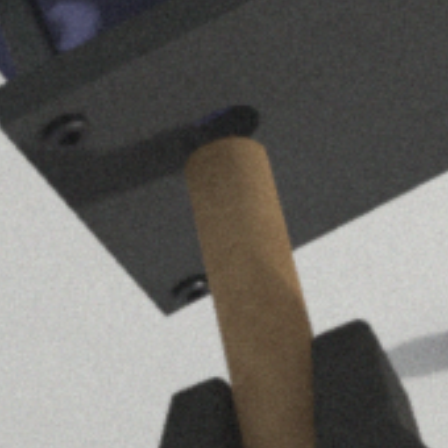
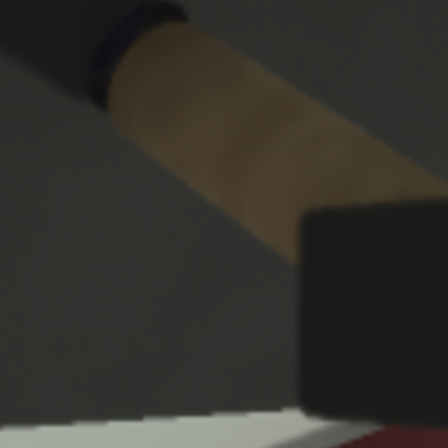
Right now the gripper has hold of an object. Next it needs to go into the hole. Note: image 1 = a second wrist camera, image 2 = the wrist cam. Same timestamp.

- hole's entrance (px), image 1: (221, 132)
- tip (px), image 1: (223, 155)
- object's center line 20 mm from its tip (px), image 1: (259, 304)
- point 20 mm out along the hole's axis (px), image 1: (289, 275)
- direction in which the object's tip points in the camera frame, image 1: [-0.22, -0.74, 0.63]
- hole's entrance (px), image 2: (138, 56)
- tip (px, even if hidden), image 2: (153, 77)
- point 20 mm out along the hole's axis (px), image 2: (318, 209)
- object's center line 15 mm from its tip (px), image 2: (281, 165)
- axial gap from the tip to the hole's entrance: 2.8 mm
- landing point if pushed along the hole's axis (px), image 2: (130, 57)
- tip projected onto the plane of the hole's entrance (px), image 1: (214, 136)

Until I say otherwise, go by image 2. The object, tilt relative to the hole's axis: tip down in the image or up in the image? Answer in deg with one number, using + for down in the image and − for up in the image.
4

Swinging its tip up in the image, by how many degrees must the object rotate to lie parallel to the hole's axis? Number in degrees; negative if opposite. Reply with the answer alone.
4

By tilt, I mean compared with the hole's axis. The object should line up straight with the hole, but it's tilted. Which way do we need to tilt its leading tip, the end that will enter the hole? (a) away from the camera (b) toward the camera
b

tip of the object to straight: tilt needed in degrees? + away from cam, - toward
-11°

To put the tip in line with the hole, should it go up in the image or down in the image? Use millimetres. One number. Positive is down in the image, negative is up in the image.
-0.4

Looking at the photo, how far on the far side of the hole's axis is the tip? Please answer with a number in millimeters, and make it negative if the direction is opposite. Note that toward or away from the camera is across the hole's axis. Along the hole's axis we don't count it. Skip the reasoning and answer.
-0.8

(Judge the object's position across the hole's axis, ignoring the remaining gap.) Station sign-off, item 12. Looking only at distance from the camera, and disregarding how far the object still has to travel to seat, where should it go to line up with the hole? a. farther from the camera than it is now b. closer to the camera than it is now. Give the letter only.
a

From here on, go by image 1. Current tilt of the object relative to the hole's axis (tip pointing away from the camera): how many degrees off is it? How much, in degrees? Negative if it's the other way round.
7

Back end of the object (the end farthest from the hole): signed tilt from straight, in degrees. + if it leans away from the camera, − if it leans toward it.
-7°
